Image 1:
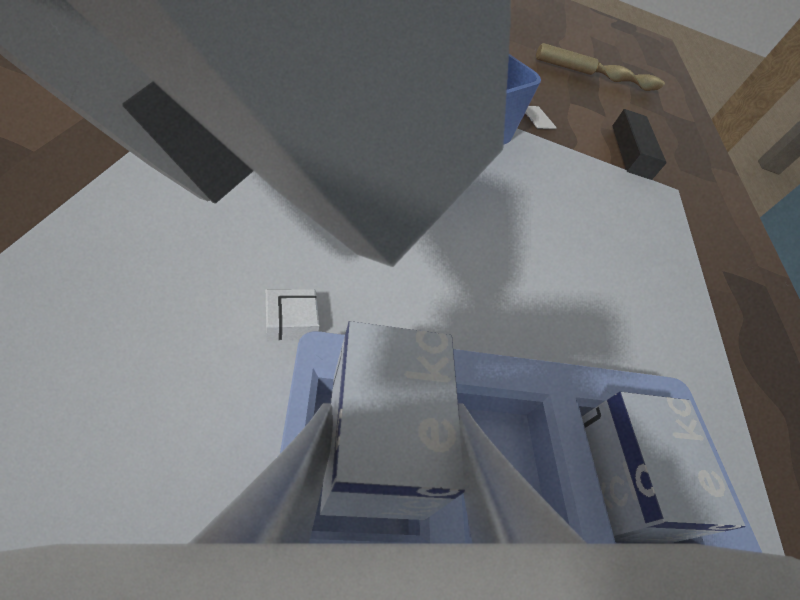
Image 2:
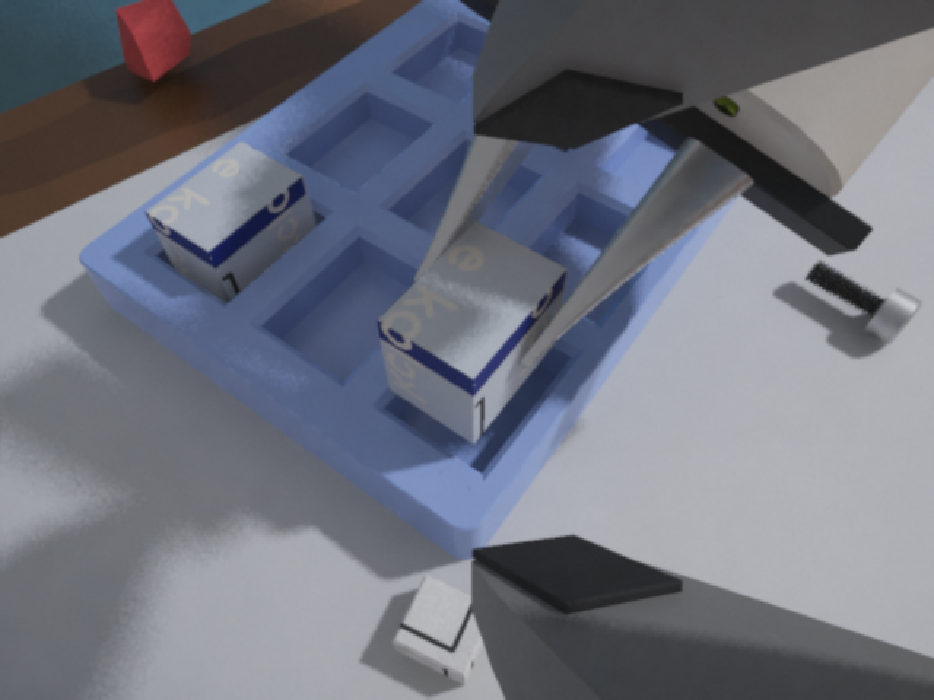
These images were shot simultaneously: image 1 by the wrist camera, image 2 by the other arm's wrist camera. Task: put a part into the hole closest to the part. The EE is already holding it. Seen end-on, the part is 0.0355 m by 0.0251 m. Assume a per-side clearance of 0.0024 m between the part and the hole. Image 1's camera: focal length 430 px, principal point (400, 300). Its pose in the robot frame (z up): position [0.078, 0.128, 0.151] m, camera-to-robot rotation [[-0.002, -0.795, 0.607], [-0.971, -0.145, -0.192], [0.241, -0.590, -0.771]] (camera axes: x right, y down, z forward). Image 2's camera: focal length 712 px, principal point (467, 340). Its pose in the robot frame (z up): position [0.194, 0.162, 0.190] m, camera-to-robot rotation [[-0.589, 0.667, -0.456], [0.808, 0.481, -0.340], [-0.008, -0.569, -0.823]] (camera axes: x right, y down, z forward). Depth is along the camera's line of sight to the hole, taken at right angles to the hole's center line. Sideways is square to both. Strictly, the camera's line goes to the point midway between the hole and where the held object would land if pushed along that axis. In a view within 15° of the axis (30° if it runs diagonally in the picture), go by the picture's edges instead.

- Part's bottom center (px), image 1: (375, 442)
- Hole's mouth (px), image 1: (366, 447)
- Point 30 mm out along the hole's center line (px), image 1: (391, 402)
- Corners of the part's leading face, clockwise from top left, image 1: (333, 376), (419, 385), (424, 520), (319, 515)
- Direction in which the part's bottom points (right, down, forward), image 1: [-0.24, 0.59, 0.77]
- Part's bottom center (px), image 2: (474, 365)
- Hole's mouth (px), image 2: (479, 378)
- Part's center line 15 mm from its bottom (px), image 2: (474, 329)
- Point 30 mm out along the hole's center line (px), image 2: (480, 305)
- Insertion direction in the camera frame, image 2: [0.01, 0.57, 0.82]
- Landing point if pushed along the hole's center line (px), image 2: (474, 374)
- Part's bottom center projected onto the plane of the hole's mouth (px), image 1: (372, 448)

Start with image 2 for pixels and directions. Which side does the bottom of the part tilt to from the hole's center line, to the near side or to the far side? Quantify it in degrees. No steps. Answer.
Far side, 0.1°

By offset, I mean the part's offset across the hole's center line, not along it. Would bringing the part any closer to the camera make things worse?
No

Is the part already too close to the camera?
No

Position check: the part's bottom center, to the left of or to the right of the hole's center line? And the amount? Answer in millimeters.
Left, 1 mm

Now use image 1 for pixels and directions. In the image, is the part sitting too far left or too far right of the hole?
Right
